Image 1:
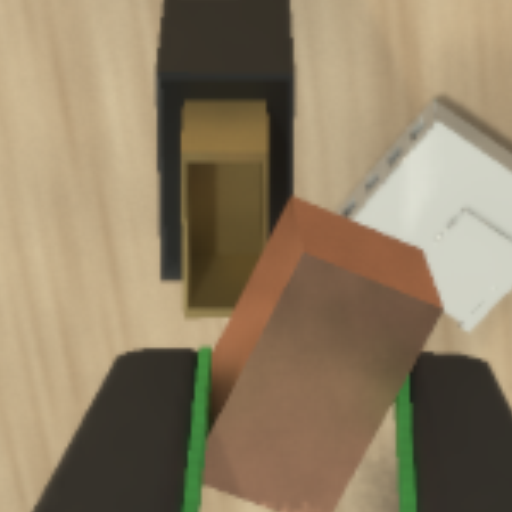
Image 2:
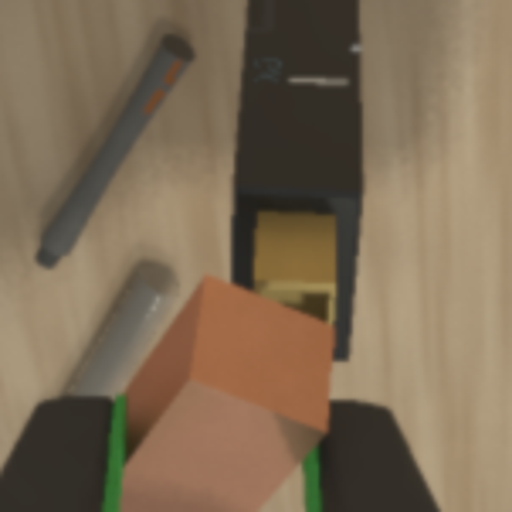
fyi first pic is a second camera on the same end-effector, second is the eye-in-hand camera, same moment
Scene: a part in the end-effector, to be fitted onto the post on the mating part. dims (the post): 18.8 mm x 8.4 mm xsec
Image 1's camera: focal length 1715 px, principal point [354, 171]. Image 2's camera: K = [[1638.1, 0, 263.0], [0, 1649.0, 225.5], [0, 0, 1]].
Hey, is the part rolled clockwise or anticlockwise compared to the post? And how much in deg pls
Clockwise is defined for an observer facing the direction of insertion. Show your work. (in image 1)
Across its leading end, its midline runs from [236, 302] to [365, 353]
Matched to the post, that would run from [230, 330] to [373, 325]
So it's rolled about 25° clockwise
Final answer: 25° clockwise
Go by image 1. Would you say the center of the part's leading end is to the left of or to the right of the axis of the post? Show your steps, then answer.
Leading end at [302, 328], post at [224, 236]
Gap along the axis ≈ 8.9 mm
Pushed straight on, it lands at [299, 280]
Its miss has a component of 73.6 px to the right
Scale that way ≈ 10.1 px/mm
Offset = 73.6 / 10.1 = 7.3 mm
Final answer: right
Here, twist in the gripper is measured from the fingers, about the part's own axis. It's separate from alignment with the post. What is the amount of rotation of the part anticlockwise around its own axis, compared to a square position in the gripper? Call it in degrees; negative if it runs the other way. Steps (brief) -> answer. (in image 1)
Across its leading end, its midline runs from [236, 302] to [365, 353]
Square in the fingers, that would run from [230, 329] to [373, 326]
So it's rolled about 25° clockwise
Final answer: -25
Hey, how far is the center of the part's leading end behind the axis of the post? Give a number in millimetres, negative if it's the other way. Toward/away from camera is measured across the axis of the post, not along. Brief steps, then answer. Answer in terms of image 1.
Image 1: leading end at [302, 328], post at [224, 236]
Image 2: leading end at [217, 370], post at [290, 350]
Let g be the gap along the axis, d the offset away from image 1's camera, and s the offset to the right in image 1
s ≈ 7.3 mm
In image 1 it looks 8.6 mm out along the axis: 0.49 g + 0.87 d - 0.04 s = 8.6
In image 2 it looks 2.1 mm out along the axis: 0.67 g - 0.74 d = 2.1
Solving: g = 8.9 mm, d = 5.2 mm
Final answer: +5.2
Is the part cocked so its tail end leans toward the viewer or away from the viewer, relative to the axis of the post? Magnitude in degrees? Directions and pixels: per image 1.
6° toward
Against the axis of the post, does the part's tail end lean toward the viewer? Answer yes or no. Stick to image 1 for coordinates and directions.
yes
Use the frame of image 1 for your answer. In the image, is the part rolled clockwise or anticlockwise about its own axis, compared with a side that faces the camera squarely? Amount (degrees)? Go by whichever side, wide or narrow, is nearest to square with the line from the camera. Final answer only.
35° clockwise
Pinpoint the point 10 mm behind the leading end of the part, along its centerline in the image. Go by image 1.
[310, 377]
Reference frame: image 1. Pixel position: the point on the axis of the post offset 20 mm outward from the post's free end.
[222, 348]
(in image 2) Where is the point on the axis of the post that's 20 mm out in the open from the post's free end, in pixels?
[286, 491]
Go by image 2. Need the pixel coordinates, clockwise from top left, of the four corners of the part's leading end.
[206, 271], [334, 324], [226, 457], [107, 412]
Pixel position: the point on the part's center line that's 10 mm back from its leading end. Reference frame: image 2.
[206, 449]
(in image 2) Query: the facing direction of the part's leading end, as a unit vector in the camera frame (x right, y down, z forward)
[0.09, -0.69, 0.72]
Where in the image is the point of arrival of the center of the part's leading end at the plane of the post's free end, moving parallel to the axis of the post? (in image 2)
[221, 311]
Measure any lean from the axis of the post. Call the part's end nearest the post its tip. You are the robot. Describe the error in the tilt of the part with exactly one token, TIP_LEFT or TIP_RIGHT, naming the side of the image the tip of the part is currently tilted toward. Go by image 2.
TIP_RIGHT
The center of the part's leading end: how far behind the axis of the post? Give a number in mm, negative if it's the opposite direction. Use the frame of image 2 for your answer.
-4.9
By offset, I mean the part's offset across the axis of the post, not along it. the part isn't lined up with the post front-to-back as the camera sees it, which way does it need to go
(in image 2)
back, away from the camera
